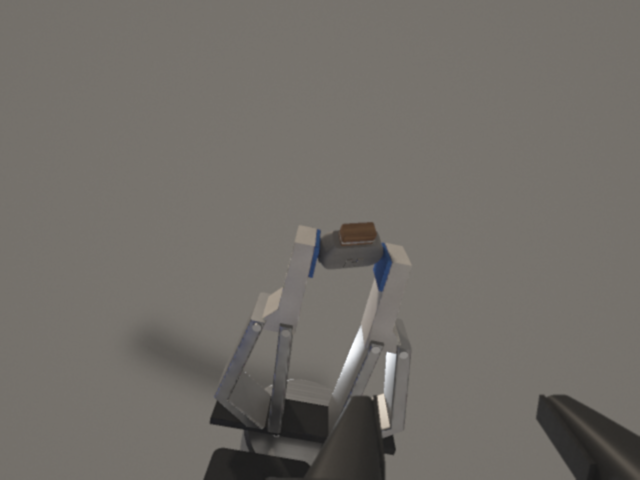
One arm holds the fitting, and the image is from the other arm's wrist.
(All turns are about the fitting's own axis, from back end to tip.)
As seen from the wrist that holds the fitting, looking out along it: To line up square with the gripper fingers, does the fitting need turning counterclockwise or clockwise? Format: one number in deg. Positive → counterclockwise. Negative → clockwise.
18
